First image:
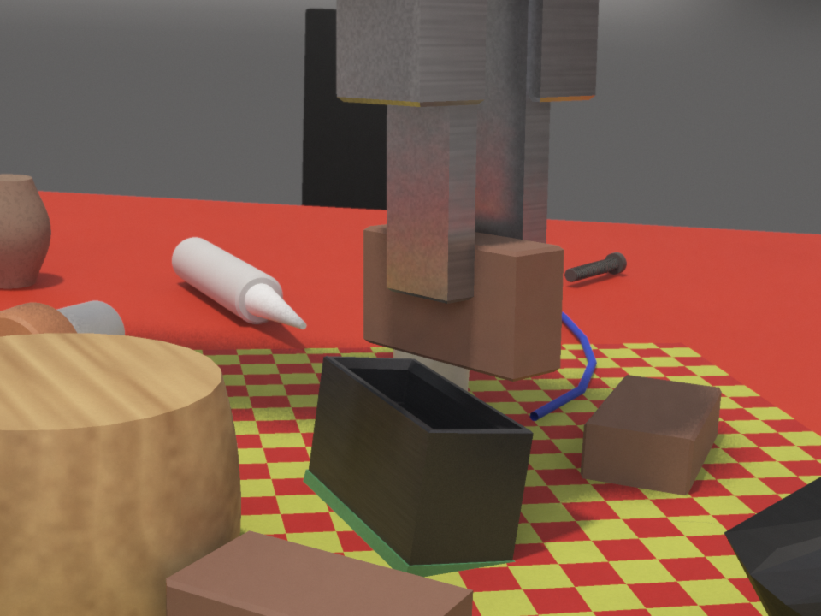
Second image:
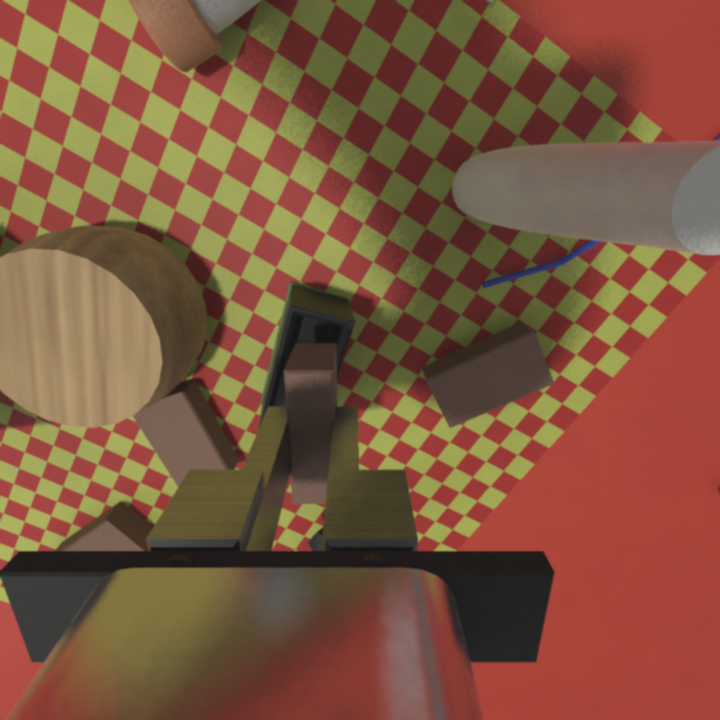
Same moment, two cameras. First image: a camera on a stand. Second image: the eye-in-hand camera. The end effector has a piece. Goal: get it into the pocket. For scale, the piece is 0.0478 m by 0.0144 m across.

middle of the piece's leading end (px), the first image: (457, 356)
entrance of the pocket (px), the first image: (421, 390)
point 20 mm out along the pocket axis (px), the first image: (434, 303)
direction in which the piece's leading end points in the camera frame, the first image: [-0.01, 0.98, 0.20]
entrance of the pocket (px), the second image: (303, 383)
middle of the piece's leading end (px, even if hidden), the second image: (318, 404)
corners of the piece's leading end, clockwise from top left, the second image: (298, 345), (334, 345), (336, 458), (303, 458)
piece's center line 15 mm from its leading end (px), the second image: (314, 423)
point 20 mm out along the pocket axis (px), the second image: (303, 410)
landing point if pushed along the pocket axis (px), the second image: (317, 393)
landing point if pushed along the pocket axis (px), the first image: (451, 394)
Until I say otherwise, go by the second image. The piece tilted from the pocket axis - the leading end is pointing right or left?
right
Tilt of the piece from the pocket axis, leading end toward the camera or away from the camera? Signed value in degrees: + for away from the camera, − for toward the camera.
4
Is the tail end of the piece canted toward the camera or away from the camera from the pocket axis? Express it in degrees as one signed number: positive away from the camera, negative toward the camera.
-4
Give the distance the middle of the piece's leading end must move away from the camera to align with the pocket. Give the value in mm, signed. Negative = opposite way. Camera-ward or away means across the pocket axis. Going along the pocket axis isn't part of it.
-4.4
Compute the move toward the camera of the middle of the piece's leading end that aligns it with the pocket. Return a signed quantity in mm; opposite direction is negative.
4.4
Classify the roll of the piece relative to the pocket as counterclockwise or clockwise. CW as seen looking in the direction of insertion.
counterclockwise
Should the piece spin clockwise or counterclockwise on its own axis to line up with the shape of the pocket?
clockwise
